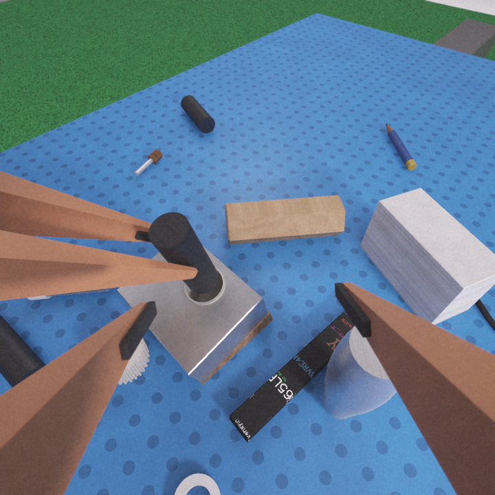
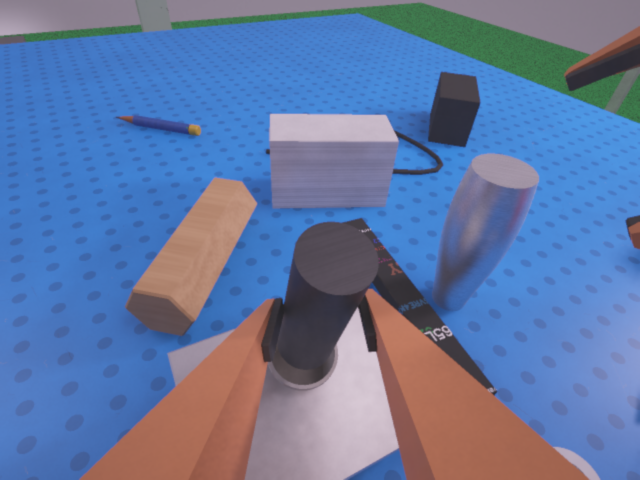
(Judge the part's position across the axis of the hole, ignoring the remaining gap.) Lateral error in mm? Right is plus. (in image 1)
1.3 mm
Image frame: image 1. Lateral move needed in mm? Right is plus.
-1.3 mm
